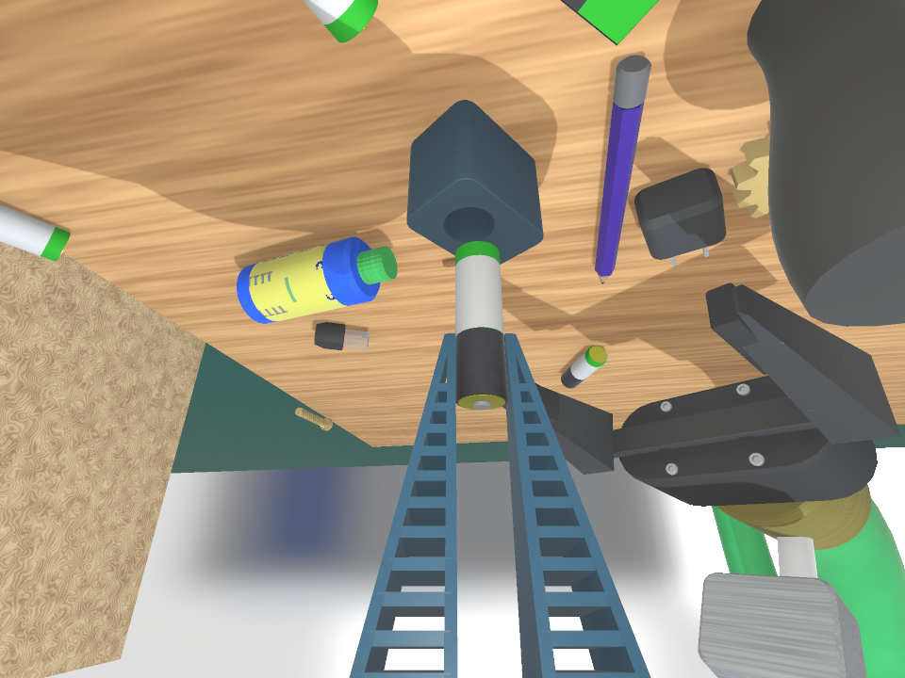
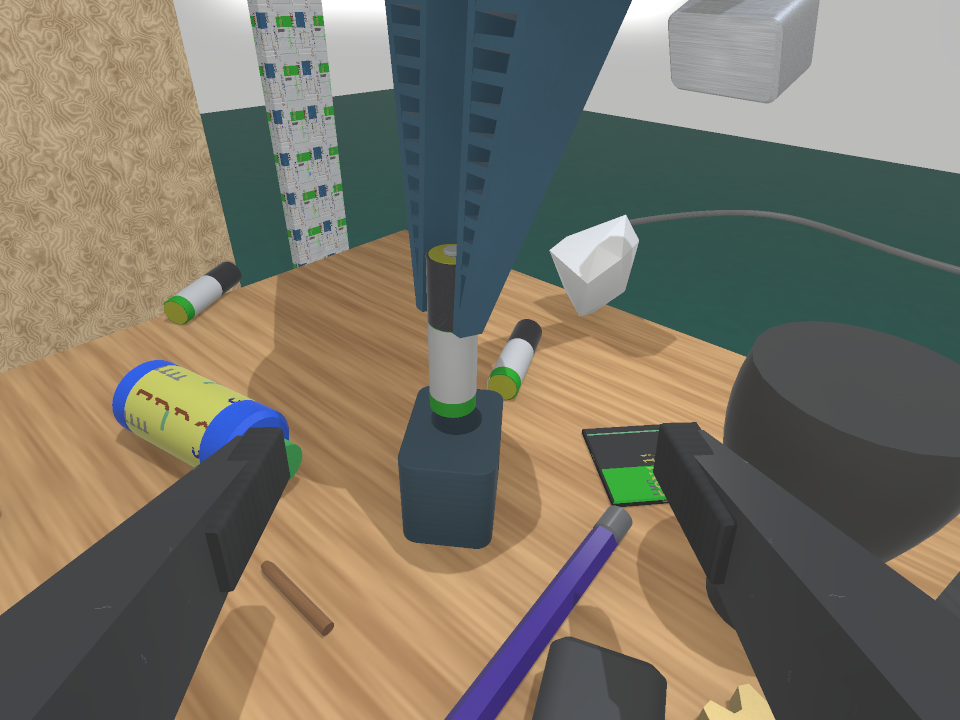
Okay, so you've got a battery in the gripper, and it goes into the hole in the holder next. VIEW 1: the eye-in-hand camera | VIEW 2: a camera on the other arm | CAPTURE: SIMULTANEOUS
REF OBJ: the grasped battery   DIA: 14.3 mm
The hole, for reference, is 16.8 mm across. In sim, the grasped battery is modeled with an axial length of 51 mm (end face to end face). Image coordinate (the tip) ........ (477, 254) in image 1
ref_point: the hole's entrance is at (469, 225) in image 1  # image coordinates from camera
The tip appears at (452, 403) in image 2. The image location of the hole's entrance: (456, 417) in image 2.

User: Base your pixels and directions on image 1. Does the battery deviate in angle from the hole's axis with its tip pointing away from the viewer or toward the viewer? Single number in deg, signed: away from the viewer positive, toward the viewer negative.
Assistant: 0
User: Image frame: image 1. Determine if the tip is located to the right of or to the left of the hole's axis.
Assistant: Right
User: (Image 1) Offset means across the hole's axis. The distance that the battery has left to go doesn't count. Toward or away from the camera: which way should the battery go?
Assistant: Toward the camera
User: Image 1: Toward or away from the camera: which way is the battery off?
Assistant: Away from the camera
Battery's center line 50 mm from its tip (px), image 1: (481, 402)
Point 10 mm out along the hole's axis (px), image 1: (469, 250)
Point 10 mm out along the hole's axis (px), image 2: (456, 393)
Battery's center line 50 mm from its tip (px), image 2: (453, 253)
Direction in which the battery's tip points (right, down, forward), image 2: [-0.03, 0.83, 0.56]
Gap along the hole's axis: 9.0 mm
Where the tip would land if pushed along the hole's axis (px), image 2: (452, 425)
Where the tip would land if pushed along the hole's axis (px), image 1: (476, 232)
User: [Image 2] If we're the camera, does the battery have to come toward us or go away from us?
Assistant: away from us
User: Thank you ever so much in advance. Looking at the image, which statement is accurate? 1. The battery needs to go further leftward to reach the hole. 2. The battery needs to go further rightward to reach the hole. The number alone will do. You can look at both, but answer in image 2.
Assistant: 2
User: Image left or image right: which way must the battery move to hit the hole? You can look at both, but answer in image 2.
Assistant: Image right
